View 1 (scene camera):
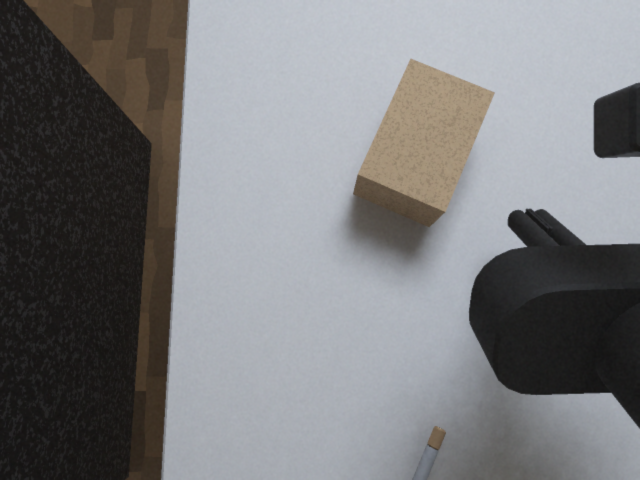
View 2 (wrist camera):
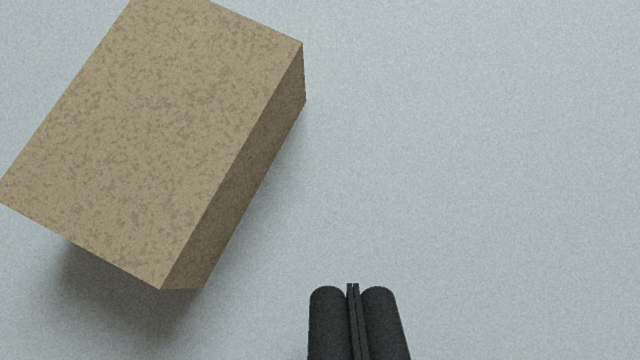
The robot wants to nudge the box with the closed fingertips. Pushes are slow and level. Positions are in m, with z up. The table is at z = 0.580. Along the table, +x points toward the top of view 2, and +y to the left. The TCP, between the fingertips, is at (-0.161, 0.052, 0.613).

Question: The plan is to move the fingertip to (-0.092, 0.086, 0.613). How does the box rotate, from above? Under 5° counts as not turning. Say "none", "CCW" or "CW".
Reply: CCW
